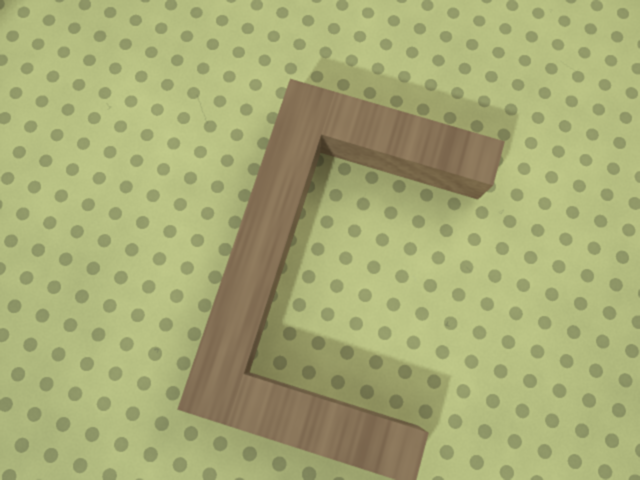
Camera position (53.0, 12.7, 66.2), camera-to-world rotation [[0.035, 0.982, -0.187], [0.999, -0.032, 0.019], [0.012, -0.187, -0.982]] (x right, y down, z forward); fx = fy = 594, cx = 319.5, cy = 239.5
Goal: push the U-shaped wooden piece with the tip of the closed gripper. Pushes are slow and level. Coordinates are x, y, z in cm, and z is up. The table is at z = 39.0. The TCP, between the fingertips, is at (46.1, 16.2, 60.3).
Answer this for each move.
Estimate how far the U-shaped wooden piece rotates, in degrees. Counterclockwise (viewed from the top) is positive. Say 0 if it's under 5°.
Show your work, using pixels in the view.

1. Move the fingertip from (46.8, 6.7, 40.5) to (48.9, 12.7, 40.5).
Center of mass: (317, 264)
Path: (173, 214) to (309, 256)
Looking along the push, its line passes 0.2 cm left of the center of mass.
That leaves almost no lever to turn it.
Answer: 0
